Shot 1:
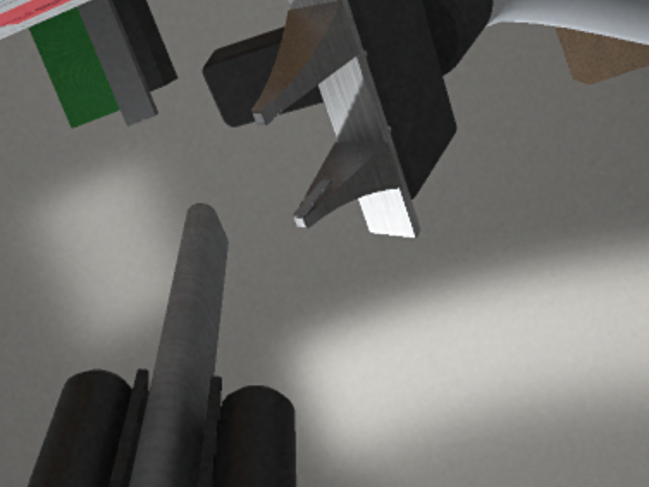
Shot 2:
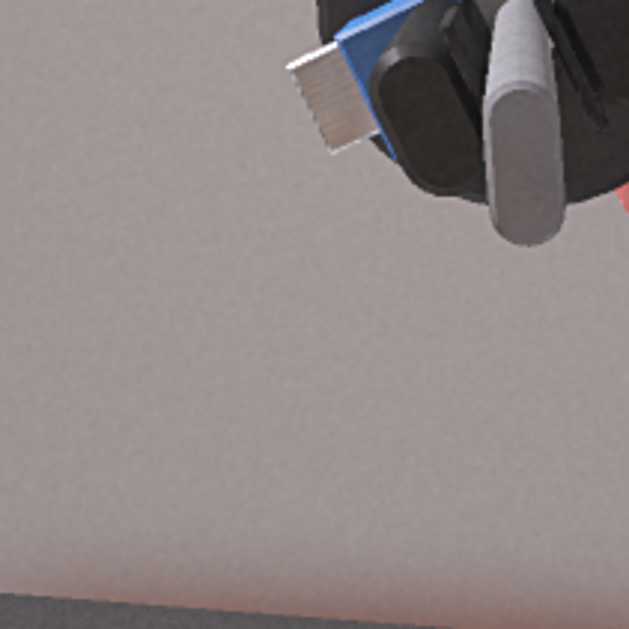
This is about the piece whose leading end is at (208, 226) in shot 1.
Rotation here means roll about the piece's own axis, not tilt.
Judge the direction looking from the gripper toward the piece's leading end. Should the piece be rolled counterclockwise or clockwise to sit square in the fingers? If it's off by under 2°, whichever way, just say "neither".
clockwise
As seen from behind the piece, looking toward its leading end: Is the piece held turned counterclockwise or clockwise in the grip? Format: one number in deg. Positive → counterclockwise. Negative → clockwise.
22
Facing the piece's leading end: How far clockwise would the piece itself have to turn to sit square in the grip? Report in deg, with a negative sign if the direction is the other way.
-22
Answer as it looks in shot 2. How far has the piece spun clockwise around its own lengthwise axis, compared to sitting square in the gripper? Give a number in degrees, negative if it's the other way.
22
